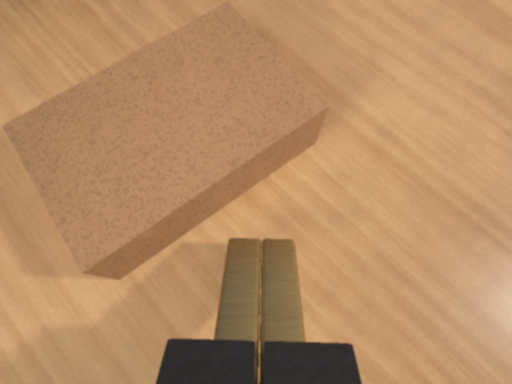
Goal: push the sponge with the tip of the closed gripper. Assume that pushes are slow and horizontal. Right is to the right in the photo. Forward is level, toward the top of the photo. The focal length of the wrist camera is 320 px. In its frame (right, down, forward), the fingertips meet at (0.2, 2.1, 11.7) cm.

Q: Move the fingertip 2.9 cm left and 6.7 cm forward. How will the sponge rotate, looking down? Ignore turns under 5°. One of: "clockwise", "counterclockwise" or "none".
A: counterclockwise
